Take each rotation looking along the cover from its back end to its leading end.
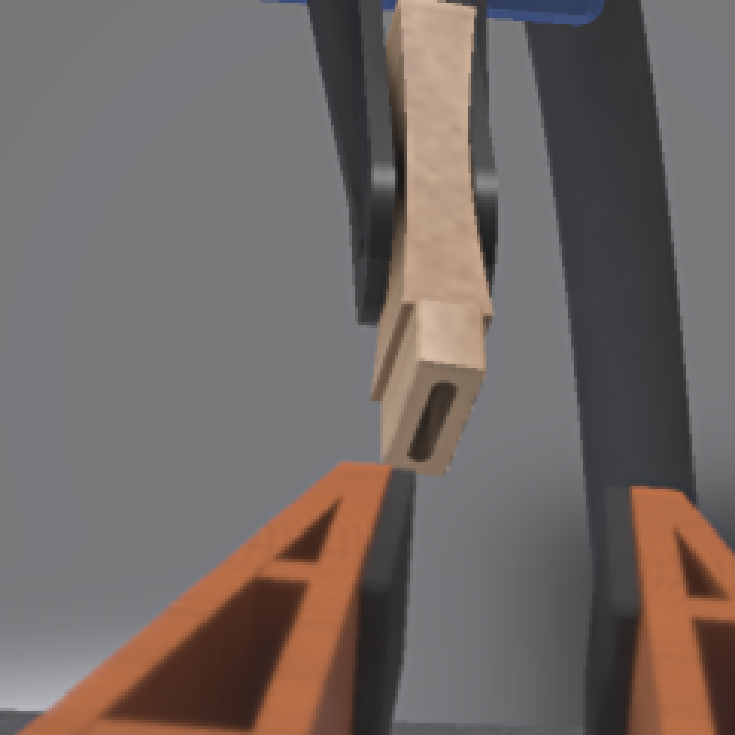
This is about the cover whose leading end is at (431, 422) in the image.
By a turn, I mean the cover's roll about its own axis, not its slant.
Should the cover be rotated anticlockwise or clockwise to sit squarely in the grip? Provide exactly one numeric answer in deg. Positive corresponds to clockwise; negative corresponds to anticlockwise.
7
